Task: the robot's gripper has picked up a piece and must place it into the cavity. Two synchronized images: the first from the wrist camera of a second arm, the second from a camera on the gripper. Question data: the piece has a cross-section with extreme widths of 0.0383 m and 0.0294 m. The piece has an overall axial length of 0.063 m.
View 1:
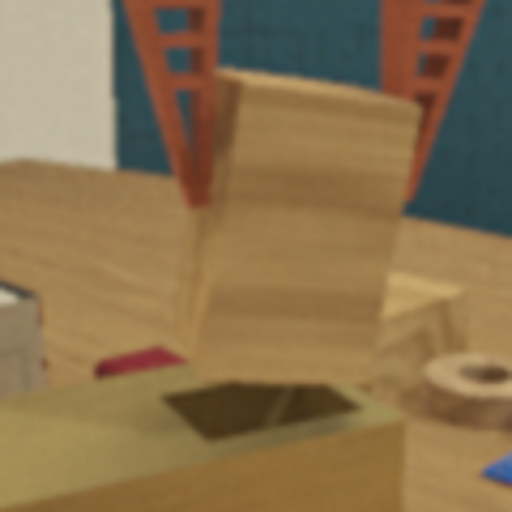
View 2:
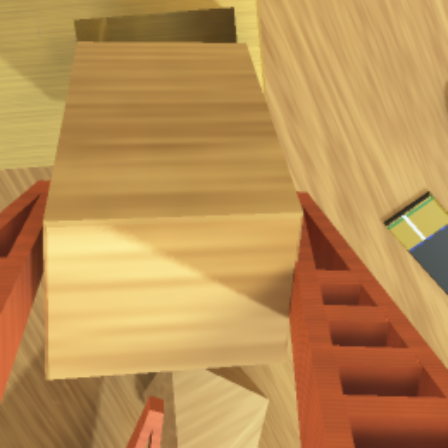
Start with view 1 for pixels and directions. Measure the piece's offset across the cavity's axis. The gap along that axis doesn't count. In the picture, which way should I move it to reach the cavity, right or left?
left
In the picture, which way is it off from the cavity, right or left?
right
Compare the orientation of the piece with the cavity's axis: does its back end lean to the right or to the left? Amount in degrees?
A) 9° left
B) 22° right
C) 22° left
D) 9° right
D
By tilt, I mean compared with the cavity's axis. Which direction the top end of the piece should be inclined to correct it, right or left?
It should be inclined to the left.
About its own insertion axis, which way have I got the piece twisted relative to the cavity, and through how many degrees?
Clockwise, through 9 degrees.
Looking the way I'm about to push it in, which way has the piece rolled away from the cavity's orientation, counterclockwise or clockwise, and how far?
Clockwise, 9°.
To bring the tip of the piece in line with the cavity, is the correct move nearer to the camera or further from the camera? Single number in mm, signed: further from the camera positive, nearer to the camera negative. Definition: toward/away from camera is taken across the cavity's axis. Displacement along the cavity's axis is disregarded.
+1.5
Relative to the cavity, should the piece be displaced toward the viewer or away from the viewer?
Away from the viewer
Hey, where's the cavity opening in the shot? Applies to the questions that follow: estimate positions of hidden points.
x=259, y=402
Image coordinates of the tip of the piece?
x=267, y=360
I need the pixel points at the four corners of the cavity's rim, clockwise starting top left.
x=158, y=395, x=303, y=368, x=365, y=409, x=207, y=442
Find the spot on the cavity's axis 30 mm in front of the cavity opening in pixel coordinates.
x=258, y=277
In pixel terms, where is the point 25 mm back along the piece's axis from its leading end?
x=284, y=254
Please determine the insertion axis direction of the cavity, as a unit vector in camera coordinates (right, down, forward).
[-0.02, 0.90, 0.44]
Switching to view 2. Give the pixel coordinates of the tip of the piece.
x=160, y=98
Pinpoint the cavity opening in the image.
x=160, y=70
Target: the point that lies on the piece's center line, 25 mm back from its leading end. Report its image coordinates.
x=164, y=158
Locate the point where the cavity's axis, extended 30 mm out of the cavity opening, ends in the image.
x=143, y=130
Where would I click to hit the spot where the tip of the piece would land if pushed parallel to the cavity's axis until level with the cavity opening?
x=166, y=78
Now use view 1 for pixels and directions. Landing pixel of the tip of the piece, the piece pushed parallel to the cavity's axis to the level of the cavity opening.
x=268, y=404
